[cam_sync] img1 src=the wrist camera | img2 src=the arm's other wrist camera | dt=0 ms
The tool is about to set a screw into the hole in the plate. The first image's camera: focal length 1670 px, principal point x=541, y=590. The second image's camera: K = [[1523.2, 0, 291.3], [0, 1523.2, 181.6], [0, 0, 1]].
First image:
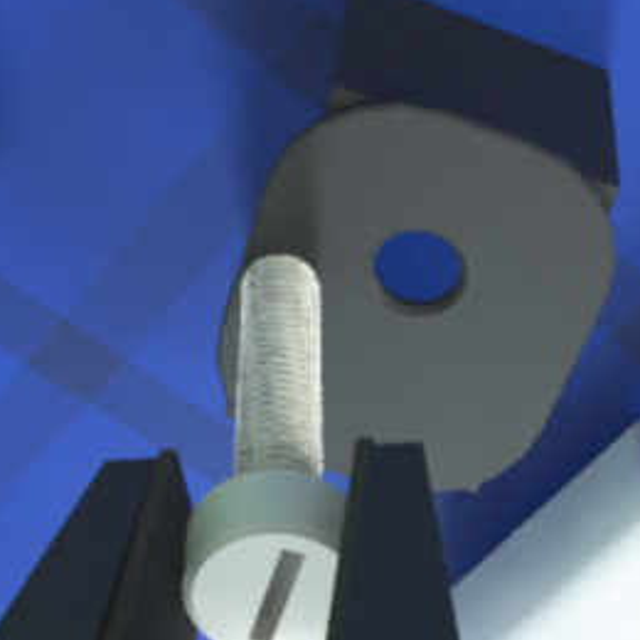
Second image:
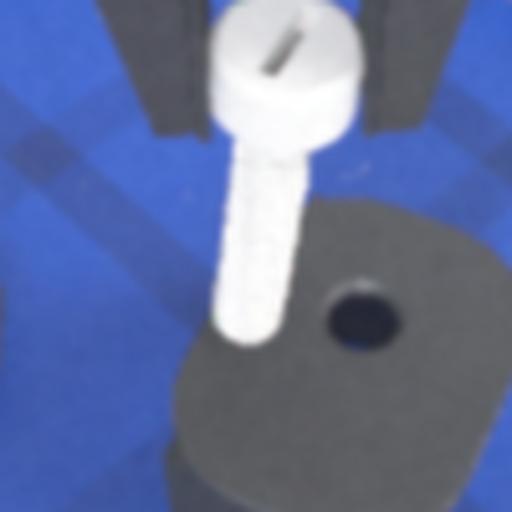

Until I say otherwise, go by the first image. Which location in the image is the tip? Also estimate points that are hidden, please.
x=281, y=285
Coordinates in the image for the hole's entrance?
x=416, y=273
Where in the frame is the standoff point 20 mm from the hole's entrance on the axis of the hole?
x=407, y=382
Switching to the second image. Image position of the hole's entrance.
x=362, y=316
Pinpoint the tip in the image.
x=247, y=315
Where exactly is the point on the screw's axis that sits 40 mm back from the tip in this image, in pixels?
x=279, y=107
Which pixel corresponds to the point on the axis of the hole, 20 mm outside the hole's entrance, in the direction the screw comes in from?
x=370, y=222
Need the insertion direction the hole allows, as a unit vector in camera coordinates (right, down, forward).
[-0.01, 0.60, 0.80]
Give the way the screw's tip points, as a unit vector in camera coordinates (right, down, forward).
[-0.11, 0.60, 0.79]
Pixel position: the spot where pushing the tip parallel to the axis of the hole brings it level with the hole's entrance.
x=247, y=317
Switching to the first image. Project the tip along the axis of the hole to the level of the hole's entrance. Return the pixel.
x=281, y=283
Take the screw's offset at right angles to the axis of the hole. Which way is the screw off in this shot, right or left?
It's off to the left.
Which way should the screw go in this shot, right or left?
It should go right.
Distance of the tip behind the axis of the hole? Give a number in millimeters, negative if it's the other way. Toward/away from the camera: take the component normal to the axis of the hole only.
+4
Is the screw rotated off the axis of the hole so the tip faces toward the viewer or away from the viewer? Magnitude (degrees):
away, 2 deg
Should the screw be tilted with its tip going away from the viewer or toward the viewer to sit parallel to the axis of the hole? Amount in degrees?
toward, 2 deg
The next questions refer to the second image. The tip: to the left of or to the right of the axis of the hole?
left
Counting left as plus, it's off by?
14 mm
